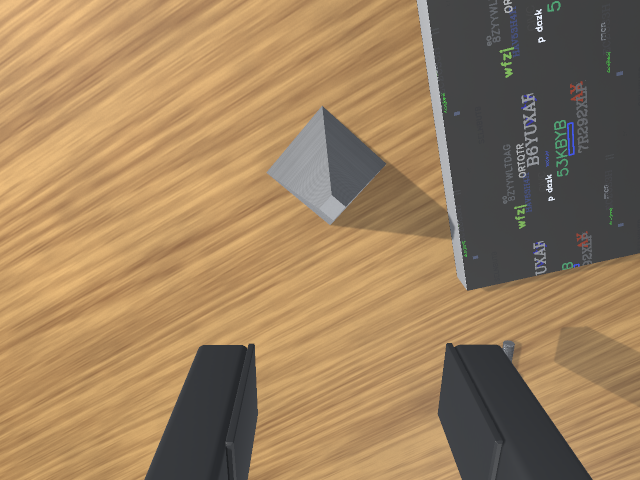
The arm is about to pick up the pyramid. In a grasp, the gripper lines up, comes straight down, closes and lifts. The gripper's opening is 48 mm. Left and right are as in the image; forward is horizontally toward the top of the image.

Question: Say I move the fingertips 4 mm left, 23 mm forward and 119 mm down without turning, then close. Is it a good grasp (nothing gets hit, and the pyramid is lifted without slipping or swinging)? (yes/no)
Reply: yes

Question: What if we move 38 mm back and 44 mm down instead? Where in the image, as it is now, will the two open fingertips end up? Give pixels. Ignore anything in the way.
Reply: (274, 389) and (400, 389)
